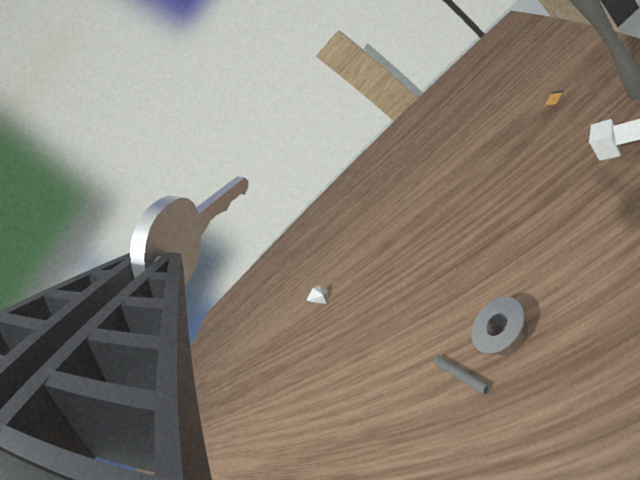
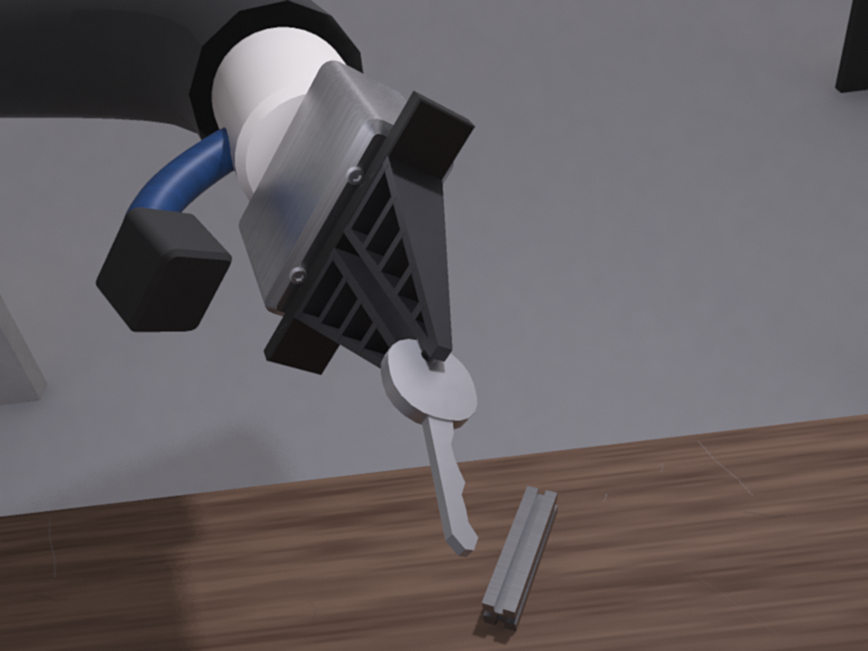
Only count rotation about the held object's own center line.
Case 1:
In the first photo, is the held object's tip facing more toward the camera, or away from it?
Away
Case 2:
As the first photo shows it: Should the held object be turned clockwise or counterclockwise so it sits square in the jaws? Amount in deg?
5° counterclockwise
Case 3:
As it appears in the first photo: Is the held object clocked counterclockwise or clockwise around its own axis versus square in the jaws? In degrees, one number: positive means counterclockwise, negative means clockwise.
-5
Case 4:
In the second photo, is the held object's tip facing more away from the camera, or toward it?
Toward
